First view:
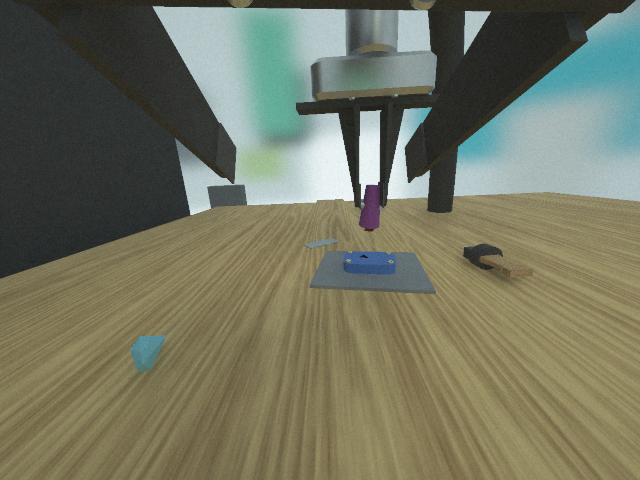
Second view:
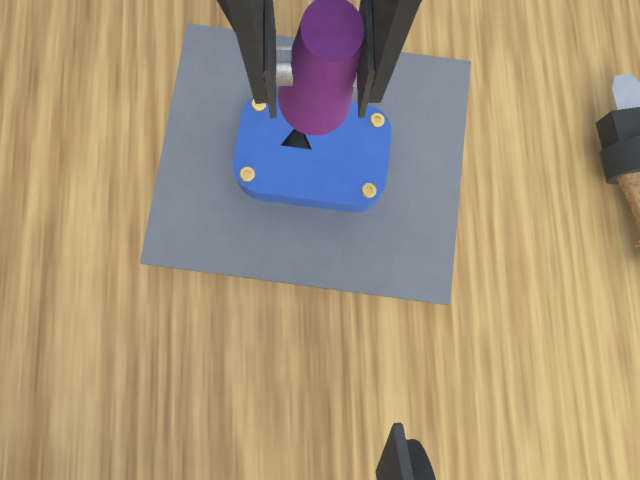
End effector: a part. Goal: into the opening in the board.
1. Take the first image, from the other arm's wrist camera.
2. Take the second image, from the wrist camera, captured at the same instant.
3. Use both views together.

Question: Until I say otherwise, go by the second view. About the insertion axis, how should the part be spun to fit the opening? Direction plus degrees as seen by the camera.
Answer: CW 9°
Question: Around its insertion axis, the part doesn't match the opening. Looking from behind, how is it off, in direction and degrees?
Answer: Counter-clockwise by 9°
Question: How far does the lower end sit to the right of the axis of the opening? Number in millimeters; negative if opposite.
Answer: 4.8
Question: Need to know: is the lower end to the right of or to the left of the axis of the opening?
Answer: Right
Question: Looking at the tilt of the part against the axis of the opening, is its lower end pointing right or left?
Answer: Left
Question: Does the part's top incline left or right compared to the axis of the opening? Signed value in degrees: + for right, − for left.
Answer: 5
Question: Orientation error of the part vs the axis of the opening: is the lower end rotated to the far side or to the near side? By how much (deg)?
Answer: Far side, 5°
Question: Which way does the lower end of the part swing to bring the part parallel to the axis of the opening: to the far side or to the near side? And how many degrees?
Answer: Near side, 5°
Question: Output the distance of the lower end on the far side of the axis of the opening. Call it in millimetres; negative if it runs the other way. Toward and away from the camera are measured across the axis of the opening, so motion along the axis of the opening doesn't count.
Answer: -0.4
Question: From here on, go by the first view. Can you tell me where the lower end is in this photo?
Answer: (368, 230)
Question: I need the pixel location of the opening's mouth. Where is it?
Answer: (363, 256)
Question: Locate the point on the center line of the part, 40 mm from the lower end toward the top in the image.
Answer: (372, 190)
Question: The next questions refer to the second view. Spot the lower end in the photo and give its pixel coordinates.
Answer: (312, 103)
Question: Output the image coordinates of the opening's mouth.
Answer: (297, 138)
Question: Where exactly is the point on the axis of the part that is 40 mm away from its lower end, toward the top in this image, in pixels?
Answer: (329, 39)
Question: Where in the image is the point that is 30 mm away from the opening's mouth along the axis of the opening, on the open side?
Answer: (295, 99)
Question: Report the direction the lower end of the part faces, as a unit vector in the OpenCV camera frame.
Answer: [-0.10, 0.10, 0.99]
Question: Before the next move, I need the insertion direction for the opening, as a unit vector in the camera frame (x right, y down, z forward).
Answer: [-0.03, 0.19, 0.98]
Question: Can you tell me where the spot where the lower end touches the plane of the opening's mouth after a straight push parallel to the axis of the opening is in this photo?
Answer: (311, 139)
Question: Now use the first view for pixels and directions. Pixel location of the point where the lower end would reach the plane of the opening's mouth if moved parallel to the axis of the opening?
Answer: (368, 256)
